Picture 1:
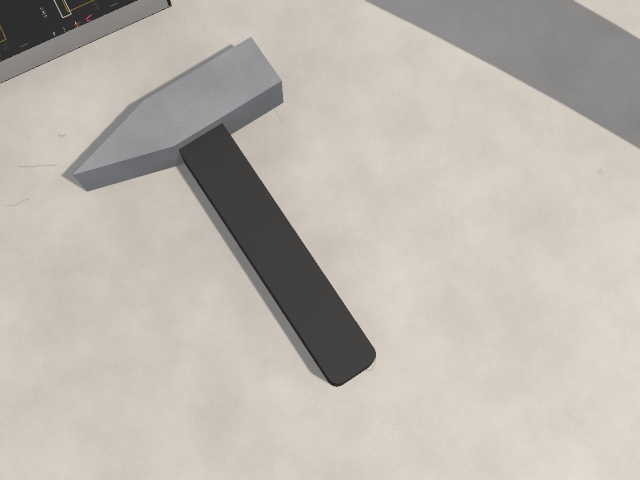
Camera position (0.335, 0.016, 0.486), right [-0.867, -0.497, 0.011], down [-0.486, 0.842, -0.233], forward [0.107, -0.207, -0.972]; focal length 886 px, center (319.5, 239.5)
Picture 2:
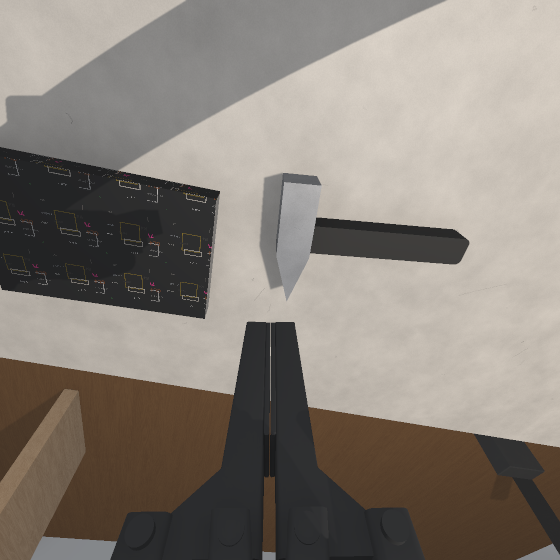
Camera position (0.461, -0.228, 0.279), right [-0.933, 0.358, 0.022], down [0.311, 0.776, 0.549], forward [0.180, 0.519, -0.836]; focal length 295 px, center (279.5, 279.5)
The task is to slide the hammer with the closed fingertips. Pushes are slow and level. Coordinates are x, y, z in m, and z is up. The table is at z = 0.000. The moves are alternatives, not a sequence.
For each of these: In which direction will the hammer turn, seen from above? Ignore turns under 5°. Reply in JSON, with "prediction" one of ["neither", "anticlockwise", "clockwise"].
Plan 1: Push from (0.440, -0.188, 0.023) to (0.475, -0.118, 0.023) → {"prediction": "neither"}
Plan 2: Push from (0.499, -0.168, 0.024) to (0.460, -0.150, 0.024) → {"prediction": "clockwise"}
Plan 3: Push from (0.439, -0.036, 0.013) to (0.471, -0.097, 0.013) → {"prediction": "anticlockwise"}
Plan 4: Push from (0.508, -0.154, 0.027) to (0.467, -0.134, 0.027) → {"prediction": "clockwise"}
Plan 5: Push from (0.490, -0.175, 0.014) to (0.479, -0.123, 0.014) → {"prediction": "clockwise"}
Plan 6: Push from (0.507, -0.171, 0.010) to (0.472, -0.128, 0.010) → {"prediction": "clockwise"}
